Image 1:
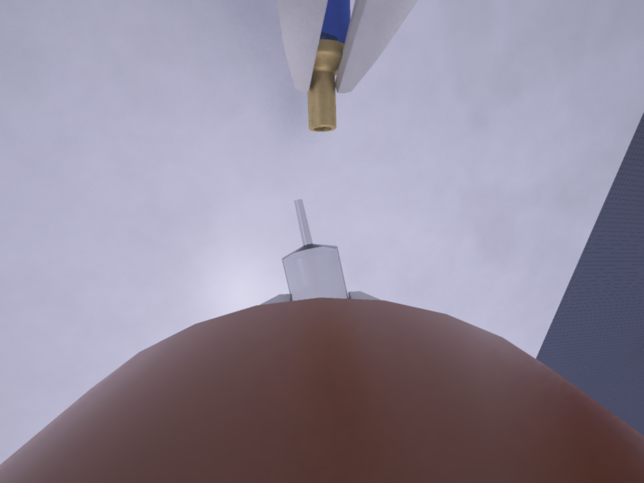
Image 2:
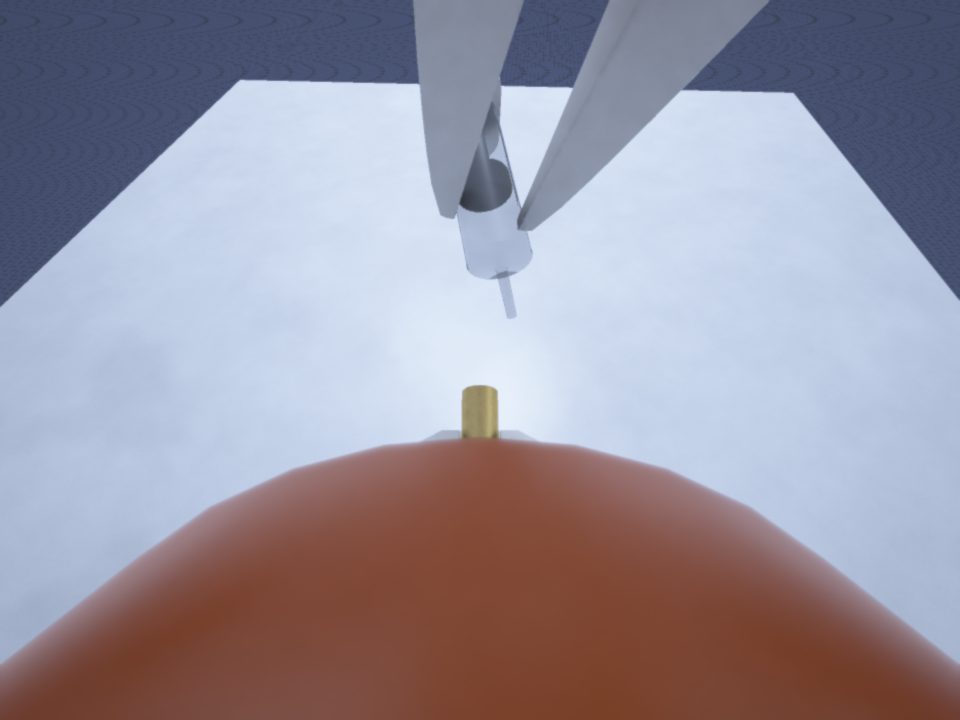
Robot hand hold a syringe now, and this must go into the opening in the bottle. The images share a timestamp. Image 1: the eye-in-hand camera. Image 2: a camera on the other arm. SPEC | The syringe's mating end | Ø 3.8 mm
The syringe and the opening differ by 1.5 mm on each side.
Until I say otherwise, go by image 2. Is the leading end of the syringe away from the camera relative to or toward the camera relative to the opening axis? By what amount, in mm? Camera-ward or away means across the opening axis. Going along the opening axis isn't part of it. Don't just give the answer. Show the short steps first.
Image 2: leading end at (511, 316), opening at (479, 390)
Image 1: leading end at (298, 199), opening at (322, 129)
Let g be the gap along the axis, d the offset away from image 2's camera, and s the offset to the right in image 2
s ≈ 9.6 mm
In image 2 it looks 22.4 mm out along the axis: 0.93 g - 0.36 d + 0.01 s = 22.4
In image 1 it looks 24.3 mm out along the axis: 0.98 g + 0.2 d - 0.06 s = 24.3
Solving: g = 24.9 mm, d = 2.4 mm
Answer: 2.4 mm away
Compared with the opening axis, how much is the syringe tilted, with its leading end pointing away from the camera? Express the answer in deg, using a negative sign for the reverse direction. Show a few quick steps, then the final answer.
Leading end at (511, 316)
50 mm back along its center line: (483, 187)
If it were straight, that would be at (507, 190)
The difference has a component of 5.2 px toward the camera
At about 2.14 px/mm, that's 5.2 / 2.14 = 2.4 mm
Its tail end leans asin(2.4 / 50) = 3° that way, so its leading end points away from the camera
Answer: 3
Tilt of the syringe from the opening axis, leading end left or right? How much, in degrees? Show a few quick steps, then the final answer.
Leading end at (511, 316)
50 mm back along its center line: (483, 187)
If it were straight, that would be at (507, 190)
The difference has a component of 24.5 px left
At about 2.92 px/mm, that's 24.5 / 2.92 = 8.4 mm
Its tail end leans asin(8.4 / 50) = 10° that way, so its leading end points right
Answer: 10° right
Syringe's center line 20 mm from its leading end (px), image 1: (309, 252)
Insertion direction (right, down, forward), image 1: [-0.04, -0.99, -0.11]
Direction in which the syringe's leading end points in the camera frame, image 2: [0.17, 0.91, -0.37]
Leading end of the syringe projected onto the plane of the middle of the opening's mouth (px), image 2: (514, 393)
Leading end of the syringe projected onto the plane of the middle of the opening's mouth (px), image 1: (295, 129)
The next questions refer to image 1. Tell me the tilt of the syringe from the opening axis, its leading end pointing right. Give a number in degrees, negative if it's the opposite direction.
-10
